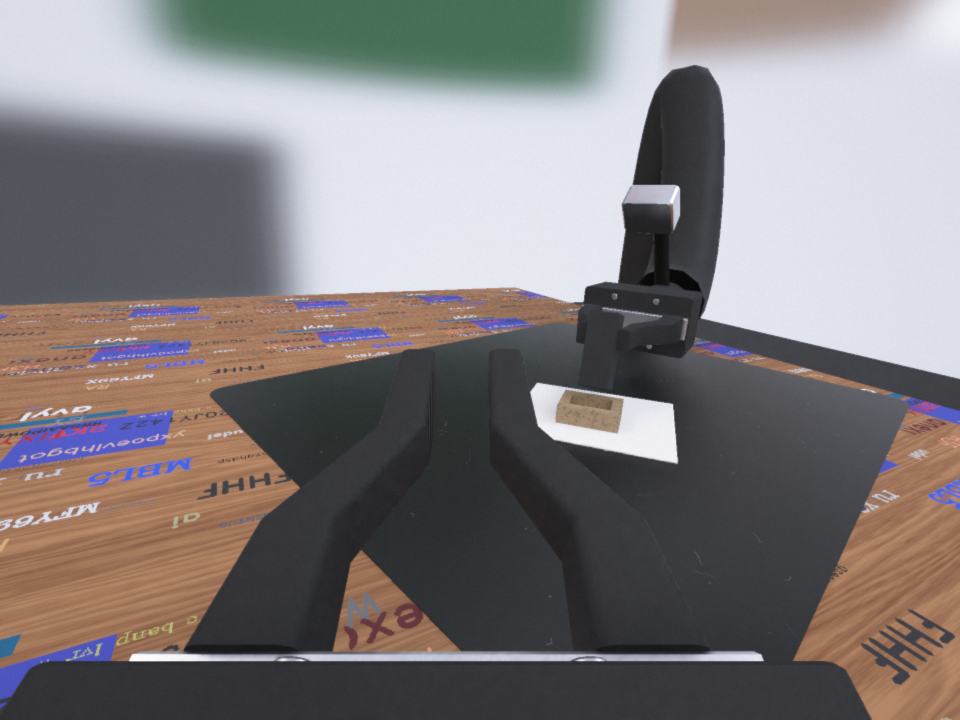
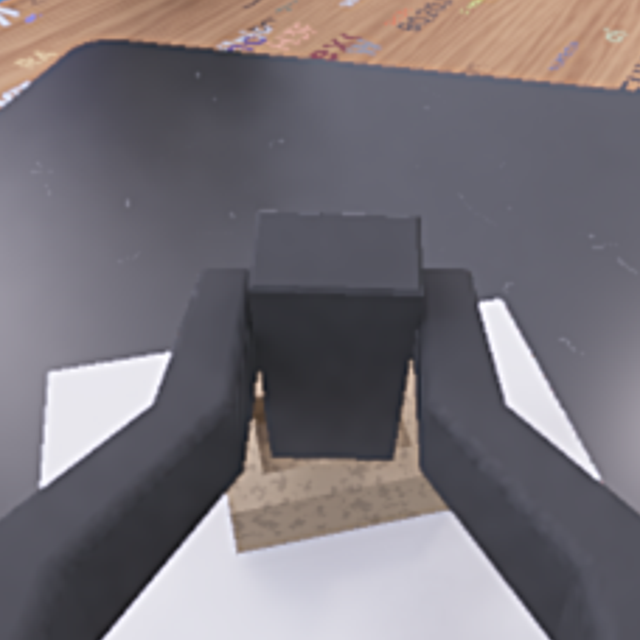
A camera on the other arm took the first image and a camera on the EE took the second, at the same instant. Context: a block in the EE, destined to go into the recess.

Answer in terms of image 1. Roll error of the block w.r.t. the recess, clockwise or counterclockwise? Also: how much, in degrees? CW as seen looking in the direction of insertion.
13° clockwise

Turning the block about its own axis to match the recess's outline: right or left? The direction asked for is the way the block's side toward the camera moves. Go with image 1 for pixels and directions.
Right

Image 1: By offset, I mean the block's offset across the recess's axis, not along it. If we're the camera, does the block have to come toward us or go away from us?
toward us

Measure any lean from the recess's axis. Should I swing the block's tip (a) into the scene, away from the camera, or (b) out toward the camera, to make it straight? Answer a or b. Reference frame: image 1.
a

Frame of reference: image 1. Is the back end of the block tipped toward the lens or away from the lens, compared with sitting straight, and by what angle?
Away from the lens, 16°
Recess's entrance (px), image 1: [591, 401]
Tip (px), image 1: [594, 387]
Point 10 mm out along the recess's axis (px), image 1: [592, 388]
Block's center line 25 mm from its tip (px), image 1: [600, 353]
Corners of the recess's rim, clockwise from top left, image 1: [573, 394], [613, 400], [610, 410], [568, 403]
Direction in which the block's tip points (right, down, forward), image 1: [-0.15, 0.99, 0.04]
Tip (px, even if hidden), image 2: [333, 428]
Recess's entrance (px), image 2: [328, 420]
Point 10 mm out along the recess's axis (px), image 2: [326, 385]
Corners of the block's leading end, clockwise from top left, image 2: [279, 398], [389, 401], [389, 459], [275, 456]
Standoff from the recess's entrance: 7.9 mm
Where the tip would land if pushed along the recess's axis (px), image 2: [334, 455]
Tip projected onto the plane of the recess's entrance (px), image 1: [593, 397]
